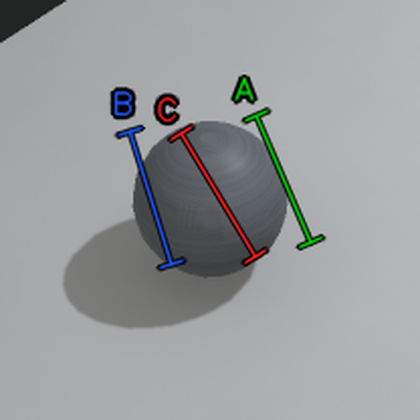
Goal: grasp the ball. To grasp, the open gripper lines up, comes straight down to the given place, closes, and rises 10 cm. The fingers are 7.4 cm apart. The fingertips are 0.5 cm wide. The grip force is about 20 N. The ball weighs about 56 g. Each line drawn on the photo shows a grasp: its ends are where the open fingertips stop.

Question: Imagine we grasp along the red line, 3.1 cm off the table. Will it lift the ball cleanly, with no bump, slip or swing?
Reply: Yes.
